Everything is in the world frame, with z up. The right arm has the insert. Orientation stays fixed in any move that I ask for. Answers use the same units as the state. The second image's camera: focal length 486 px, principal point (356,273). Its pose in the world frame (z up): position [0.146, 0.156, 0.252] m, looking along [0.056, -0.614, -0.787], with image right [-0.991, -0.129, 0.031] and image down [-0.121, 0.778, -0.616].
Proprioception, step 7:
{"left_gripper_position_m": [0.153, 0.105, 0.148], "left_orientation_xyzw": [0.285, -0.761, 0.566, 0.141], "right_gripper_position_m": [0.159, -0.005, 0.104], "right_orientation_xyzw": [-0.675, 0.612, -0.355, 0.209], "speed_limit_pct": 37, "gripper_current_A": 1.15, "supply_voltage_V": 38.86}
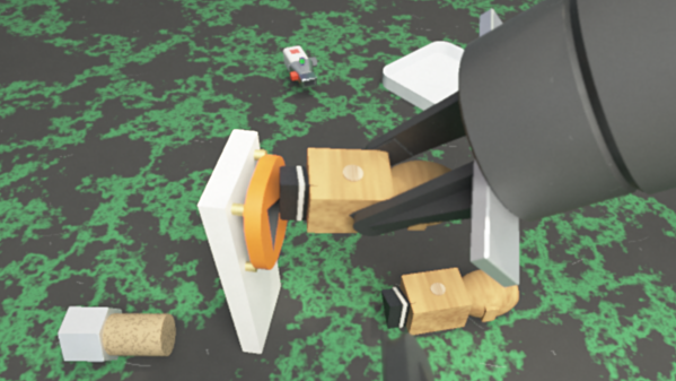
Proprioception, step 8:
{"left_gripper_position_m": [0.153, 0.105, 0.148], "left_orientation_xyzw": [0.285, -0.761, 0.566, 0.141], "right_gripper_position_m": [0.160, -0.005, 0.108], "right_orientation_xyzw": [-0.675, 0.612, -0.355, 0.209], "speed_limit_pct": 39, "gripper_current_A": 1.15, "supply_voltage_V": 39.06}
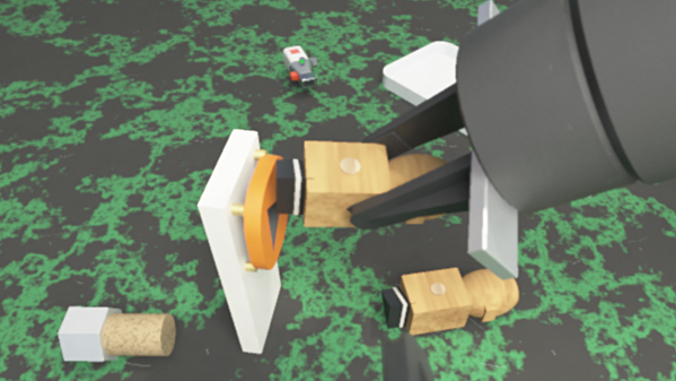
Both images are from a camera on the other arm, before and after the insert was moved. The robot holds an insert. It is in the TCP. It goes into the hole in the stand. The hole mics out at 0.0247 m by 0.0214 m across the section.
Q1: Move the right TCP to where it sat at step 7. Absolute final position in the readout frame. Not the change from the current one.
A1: [0.159, -0.005, 0.104]
